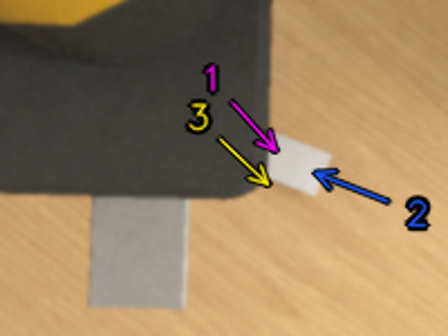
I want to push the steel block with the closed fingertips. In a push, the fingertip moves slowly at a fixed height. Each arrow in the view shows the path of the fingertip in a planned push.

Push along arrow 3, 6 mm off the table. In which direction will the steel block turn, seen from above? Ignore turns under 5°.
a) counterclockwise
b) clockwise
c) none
a
